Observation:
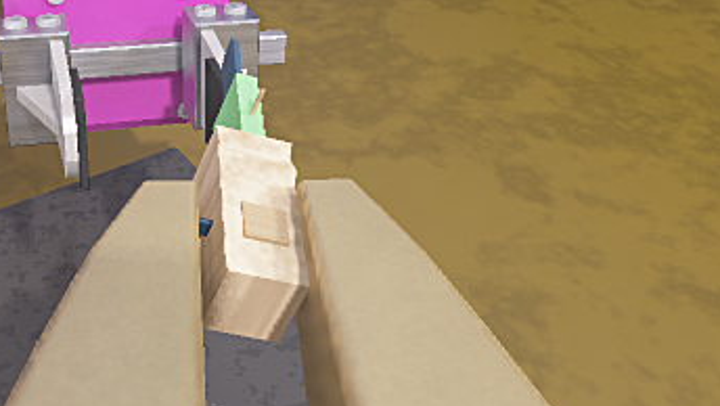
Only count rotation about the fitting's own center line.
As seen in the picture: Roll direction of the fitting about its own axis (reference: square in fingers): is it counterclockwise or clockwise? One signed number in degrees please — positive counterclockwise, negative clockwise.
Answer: -18
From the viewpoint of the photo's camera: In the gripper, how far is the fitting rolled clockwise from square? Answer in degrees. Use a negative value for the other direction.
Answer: 18
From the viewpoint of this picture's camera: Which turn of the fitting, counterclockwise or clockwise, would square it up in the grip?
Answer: counterclockwise
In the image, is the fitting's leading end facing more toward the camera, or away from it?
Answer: away
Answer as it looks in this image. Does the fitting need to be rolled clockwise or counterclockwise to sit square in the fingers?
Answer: counterclockwise
